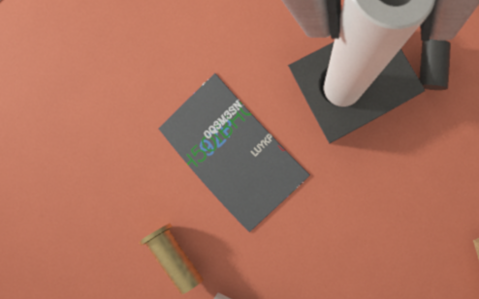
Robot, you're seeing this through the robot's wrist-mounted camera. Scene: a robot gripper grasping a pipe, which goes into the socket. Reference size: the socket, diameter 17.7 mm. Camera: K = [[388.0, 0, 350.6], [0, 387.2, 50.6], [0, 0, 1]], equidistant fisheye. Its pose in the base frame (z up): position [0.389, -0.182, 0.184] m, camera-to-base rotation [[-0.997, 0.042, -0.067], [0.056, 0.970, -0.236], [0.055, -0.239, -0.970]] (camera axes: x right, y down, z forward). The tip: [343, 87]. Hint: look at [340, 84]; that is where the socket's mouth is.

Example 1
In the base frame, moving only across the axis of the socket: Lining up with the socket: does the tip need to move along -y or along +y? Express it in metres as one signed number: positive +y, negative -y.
-0.0022
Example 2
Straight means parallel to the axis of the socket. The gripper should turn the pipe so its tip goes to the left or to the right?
So the tip goes to the right.
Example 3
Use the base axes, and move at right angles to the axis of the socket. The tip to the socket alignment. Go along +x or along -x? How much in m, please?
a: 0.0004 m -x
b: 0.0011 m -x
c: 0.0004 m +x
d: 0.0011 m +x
d
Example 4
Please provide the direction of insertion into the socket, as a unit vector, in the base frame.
[0.00, 0.00, -1.00]
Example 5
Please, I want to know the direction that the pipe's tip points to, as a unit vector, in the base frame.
[0.06, 0.03, -1.00]
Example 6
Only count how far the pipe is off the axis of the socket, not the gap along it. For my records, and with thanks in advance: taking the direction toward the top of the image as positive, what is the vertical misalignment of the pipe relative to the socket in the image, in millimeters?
-2.1 mm
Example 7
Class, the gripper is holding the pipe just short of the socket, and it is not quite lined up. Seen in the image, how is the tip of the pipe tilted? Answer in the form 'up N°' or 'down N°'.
down 2°
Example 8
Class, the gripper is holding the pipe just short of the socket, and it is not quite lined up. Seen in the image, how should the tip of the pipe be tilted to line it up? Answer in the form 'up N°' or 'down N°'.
up 2°
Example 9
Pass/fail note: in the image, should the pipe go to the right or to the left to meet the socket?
To the left
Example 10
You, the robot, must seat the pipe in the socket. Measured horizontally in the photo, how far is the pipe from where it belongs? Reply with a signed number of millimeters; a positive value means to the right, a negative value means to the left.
+1.2 mm
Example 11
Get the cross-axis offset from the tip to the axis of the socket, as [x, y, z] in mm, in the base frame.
[1.1, -2.2, 0.0]
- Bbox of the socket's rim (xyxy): [319, 64, 360, 104]
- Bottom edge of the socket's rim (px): [339, 104]
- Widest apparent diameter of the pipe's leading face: 37 px
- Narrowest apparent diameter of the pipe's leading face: 36 px
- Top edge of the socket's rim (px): [340, 64]
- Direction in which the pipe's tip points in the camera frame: [-0.11, 0.27, 0.96]
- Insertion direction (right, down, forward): [-0.05, 0.24, 0.97]
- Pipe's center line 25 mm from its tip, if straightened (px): [345, 77]
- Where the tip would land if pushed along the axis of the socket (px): [342, 88]
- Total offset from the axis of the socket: 0.0024 m
